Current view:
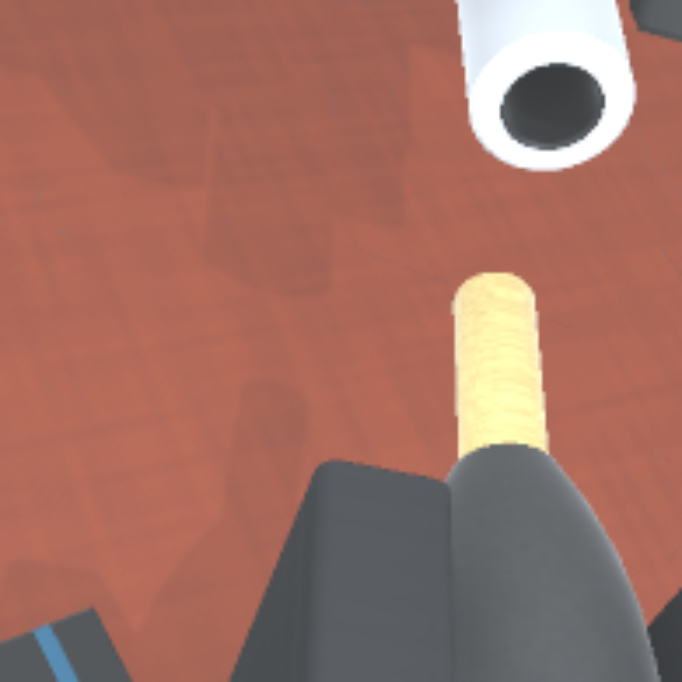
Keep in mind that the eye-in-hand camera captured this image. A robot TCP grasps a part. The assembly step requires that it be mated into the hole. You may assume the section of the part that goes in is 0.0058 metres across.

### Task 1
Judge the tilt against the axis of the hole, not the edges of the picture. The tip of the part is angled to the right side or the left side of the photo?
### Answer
It is angled to the right side.

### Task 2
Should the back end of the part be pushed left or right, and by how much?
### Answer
Right, 2°

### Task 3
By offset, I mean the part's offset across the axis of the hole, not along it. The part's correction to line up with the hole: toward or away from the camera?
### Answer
Toward

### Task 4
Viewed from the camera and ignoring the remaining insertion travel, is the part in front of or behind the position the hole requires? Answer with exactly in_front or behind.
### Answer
behind

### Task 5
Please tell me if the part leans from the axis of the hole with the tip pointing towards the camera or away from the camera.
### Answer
Away

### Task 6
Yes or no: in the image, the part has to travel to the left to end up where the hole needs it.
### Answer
No

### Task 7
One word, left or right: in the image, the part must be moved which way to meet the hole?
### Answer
right

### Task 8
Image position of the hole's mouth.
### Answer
(552, 108)

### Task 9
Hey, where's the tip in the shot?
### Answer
(494, 300)

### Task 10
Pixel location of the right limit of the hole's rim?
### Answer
(599, 100)

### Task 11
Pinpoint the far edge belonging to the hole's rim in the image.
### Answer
(556, 145)

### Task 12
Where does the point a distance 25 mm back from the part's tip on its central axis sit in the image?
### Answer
(512, 597)

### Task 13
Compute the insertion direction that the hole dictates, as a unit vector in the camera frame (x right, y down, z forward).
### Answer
[-0.06, -0.83, 0.55]

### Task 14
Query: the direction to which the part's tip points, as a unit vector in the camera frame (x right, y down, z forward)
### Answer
[-0.02, -0.81, 0.58]

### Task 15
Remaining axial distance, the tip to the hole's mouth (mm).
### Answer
9.4 mm

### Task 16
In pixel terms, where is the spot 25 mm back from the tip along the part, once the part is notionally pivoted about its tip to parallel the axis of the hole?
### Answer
(528, 603)

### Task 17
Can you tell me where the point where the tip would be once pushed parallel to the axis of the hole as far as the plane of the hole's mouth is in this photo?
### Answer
(483, 209)

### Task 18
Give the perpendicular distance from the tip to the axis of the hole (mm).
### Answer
10.0 mm
